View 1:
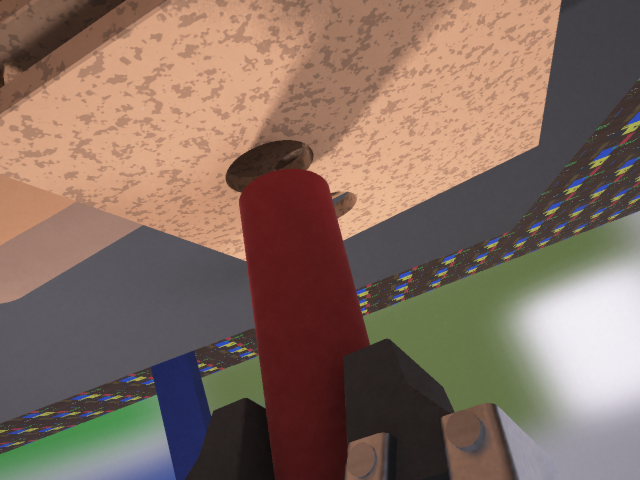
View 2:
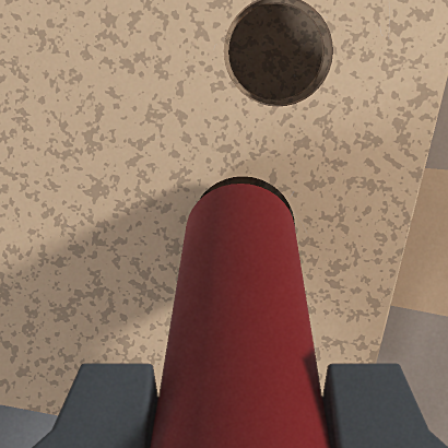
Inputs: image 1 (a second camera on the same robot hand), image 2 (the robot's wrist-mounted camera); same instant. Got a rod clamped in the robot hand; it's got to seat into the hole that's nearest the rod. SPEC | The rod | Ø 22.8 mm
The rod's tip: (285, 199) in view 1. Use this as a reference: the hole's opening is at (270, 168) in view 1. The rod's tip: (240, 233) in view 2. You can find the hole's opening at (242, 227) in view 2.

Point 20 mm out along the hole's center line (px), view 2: (240, 254)
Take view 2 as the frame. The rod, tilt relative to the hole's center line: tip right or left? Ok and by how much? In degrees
Left, 1 degree
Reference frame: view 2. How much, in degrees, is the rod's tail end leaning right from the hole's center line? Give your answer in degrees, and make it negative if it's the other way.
1
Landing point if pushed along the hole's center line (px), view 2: (241, 222)
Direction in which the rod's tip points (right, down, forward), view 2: [0.00, -0.40, 0.92]
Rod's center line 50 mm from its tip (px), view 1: (324, 402)
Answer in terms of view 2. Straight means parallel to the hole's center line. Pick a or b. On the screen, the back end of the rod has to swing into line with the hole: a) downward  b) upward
b
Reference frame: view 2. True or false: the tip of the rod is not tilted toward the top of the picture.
False
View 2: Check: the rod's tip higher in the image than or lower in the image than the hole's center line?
Higher
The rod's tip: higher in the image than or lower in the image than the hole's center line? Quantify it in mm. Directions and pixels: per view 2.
Higher, 1 mm
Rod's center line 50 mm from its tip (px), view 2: (240, 405)
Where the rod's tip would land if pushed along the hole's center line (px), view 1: (273, 169)
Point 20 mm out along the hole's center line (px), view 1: (295, 237)
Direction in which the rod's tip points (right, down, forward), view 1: [-0.20, -0.83, 0.52]
